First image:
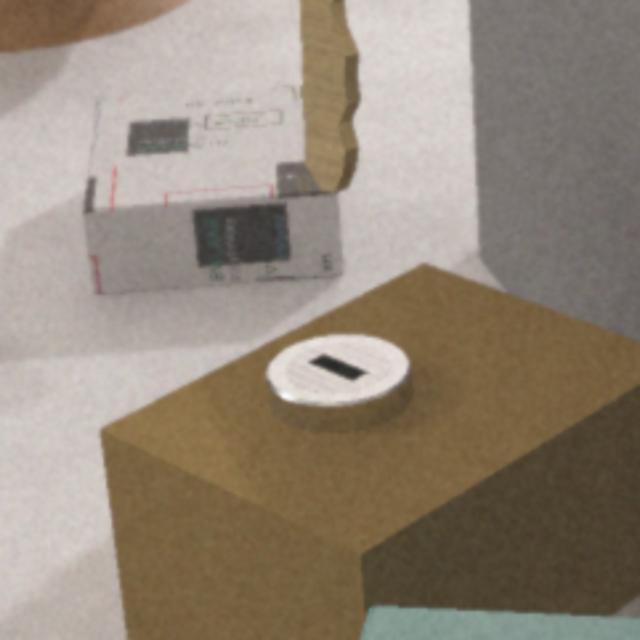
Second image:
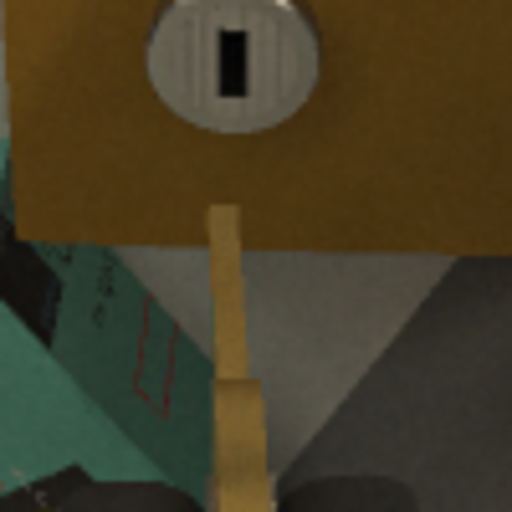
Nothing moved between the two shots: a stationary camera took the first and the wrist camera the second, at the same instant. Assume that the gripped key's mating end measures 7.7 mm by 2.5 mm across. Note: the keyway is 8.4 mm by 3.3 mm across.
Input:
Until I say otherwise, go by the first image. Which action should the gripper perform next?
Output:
Tilt the gripped key's tail end 2 degrees left and 5 degrees to the near side, pivoting on its tip. Shift the gripped key 1.2 mm left and 1.0 mm to the far side. Then slide it straight in.
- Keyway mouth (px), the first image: x=338, y=367
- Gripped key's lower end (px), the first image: x=334, y=189
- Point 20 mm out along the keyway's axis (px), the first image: x=327, y=226
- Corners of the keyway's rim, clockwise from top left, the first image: x=306, y=362, x=324, y=353, x=370, y=372, x=352, y=382
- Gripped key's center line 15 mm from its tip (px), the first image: x=331, y=71
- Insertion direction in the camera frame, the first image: [0.05, 0.88, 0.48]
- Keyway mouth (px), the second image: x=232, y=63
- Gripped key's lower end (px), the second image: x=221, y=220
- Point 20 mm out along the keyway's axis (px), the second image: x=222, y=173
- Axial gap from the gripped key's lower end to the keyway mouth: 25.4 mm
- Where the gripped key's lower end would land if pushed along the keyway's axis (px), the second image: x=235, y=75
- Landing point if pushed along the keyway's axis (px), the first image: x=348, y=370
